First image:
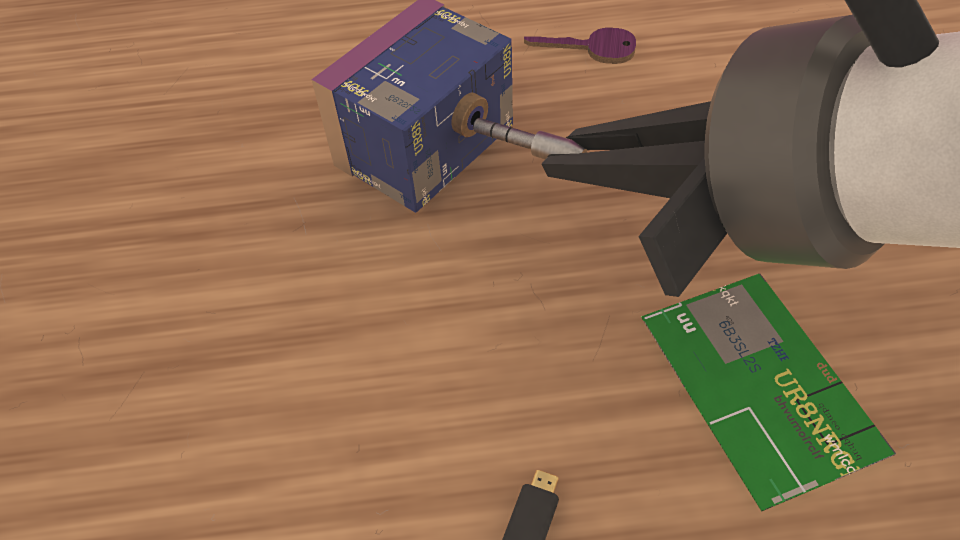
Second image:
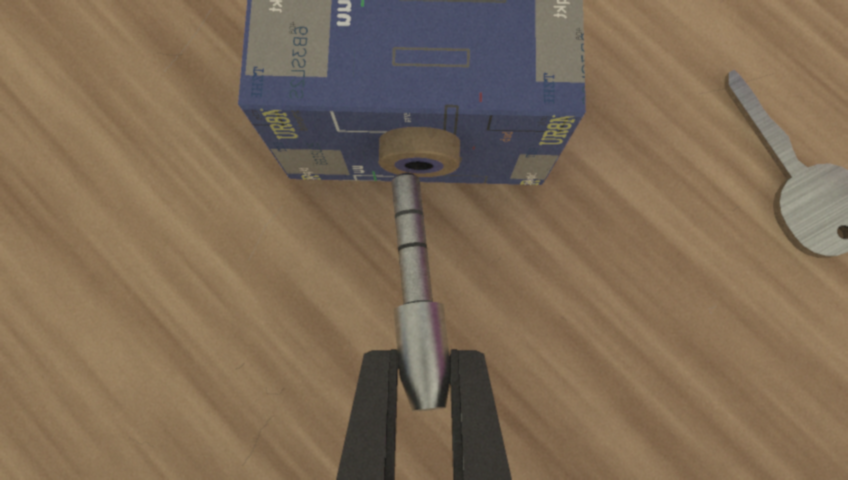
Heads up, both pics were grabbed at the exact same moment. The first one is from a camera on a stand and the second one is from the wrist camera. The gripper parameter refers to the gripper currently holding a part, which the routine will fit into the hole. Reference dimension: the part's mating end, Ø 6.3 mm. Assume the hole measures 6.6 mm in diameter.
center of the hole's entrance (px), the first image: (475, 118)
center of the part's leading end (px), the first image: (475, 124)
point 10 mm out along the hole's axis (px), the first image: (493, 127)
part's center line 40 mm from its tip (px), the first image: (559, 150)
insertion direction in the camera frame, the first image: [-0.77, -0.49, 0.41]
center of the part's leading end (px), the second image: (405, 176)
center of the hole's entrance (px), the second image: (419, 165)
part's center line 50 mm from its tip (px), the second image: (428, 405)
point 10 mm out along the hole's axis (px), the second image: (417, 208)
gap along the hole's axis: 2.7 mm
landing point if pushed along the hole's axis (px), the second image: (405, 165)
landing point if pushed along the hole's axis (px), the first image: (470, 121)

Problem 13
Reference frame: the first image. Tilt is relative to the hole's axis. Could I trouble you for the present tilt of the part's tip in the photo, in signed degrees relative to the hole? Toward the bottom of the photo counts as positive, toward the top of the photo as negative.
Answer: +9.6°

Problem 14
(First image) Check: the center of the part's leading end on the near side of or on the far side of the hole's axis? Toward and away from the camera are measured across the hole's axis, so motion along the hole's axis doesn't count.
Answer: near side

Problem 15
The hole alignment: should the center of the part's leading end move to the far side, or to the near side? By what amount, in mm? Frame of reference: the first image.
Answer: far side, 1.9 mm
